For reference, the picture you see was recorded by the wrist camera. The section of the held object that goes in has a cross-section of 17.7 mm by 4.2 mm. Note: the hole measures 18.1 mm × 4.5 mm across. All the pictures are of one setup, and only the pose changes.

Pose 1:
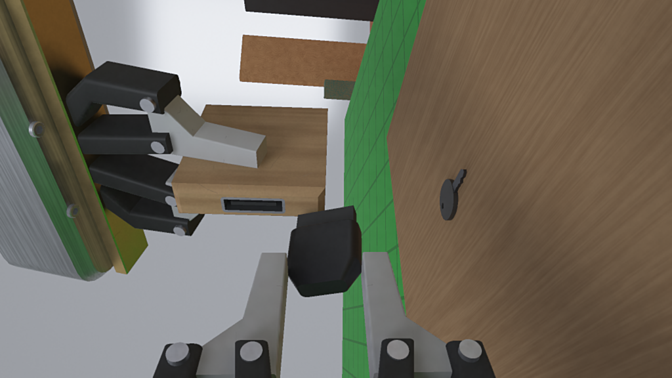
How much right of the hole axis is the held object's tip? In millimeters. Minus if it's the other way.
23.0
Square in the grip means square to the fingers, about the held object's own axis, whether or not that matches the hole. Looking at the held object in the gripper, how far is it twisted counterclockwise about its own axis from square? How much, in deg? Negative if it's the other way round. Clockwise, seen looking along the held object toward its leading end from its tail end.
16
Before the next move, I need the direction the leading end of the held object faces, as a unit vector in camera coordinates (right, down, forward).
[0.03, -0.68, 0.74]

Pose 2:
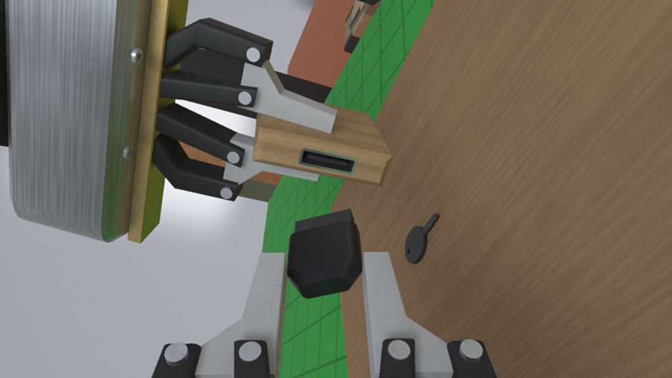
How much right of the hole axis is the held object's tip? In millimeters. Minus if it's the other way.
-5.3
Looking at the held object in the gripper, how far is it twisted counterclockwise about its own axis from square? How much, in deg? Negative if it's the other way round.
17
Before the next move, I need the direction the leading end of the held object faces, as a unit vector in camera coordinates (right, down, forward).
[-0.02, -0.60, 0.80]

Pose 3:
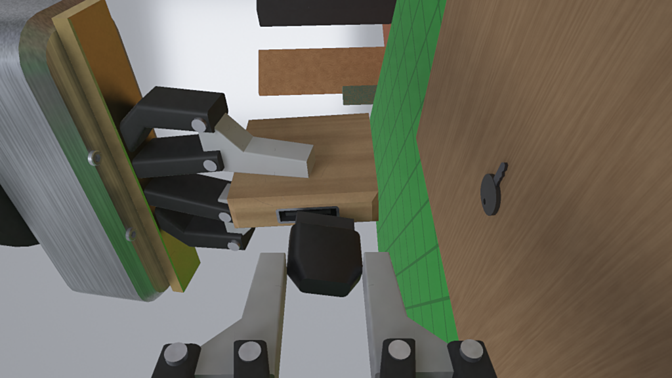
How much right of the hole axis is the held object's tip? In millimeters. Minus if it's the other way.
5.2
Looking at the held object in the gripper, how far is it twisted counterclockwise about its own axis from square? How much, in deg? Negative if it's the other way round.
-11
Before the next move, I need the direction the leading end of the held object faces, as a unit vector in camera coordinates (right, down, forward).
[-0.02, -0.60, 0.80]

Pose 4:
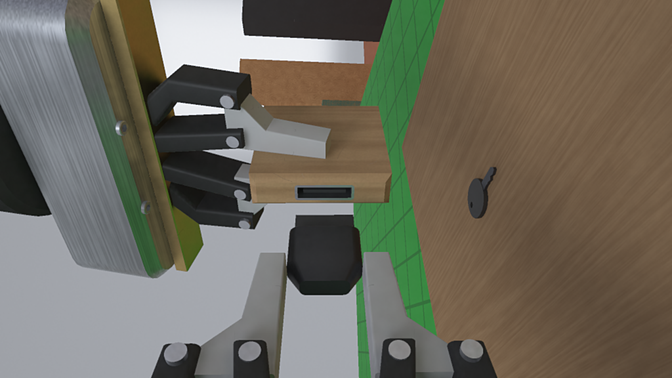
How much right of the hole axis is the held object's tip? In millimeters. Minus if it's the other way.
0.0
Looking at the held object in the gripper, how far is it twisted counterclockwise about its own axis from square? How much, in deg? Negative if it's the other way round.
0
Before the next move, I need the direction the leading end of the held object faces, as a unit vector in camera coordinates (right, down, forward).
[-0.02, -0.60, 0.80]

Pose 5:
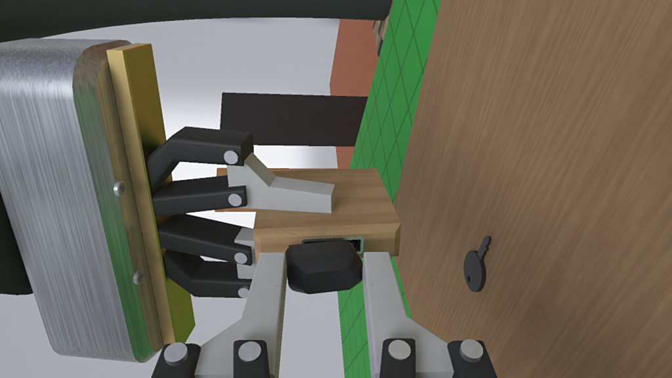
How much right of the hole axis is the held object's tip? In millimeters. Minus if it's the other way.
-5.0
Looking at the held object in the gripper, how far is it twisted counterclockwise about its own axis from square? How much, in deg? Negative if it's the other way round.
3
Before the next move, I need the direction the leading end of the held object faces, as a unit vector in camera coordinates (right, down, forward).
[-0.15, -0.19, 0.97]

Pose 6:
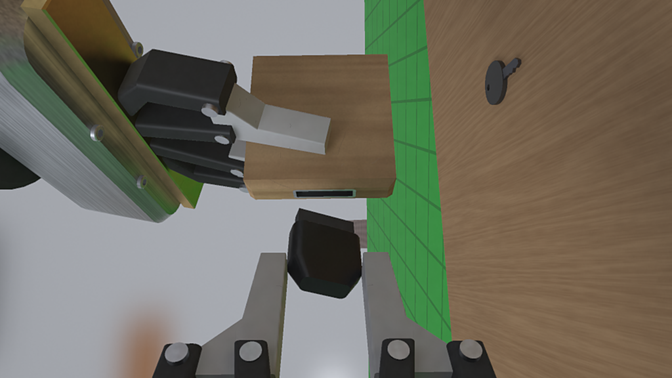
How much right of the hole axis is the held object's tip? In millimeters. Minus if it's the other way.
0.0
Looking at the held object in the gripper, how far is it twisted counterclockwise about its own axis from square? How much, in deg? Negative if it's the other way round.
-19
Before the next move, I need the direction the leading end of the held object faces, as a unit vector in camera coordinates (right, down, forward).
[-0.02, -0.60, 0.80]
